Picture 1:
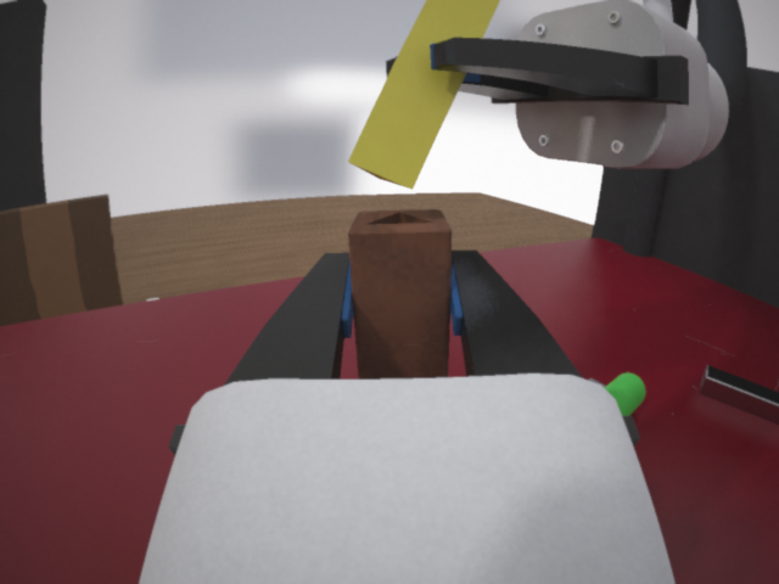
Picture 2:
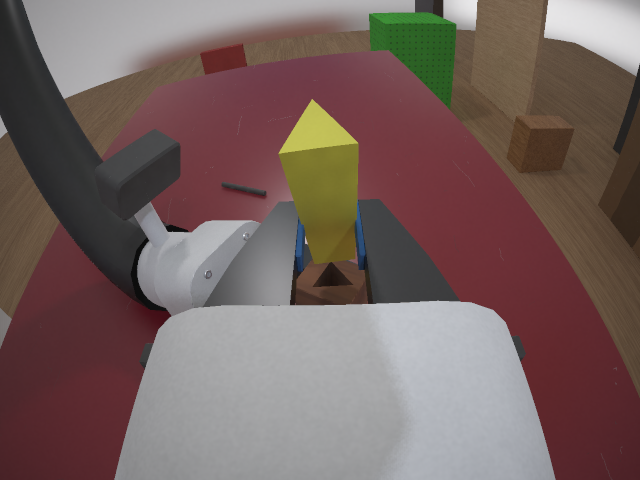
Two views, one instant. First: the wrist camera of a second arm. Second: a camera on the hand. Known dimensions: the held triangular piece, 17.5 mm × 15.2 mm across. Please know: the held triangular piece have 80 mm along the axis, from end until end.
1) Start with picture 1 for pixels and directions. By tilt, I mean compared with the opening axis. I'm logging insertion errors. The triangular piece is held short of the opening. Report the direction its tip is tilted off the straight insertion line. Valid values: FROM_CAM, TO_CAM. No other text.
TO_CAM

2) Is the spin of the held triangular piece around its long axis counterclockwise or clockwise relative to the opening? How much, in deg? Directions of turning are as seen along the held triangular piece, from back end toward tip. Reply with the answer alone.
counterclockwise, 2°

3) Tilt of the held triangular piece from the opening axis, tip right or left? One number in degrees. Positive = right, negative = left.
-26

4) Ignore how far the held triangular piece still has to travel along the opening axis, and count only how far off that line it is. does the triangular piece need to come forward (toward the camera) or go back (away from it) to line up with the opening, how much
back, 1.3 mm

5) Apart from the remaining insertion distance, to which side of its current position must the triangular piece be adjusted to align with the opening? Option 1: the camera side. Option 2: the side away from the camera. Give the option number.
2
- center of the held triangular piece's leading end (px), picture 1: (379, 177)
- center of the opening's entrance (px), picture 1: (399, 219)
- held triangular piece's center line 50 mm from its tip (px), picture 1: (454, 18)
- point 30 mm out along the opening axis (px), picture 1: (396, 105)
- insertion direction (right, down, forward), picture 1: [0.03, 0.93, 0.37]
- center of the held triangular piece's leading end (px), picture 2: (333, 250)
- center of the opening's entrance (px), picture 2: (332, 277)
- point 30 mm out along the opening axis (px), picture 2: (330, 224)
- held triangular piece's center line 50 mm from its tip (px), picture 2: (325, 194)
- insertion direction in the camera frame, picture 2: [0.05, 0.75, 0.65]
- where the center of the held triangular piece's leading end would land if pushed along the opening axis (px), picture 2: (333, 269)
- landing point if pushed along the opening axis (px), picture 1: (381, 220)
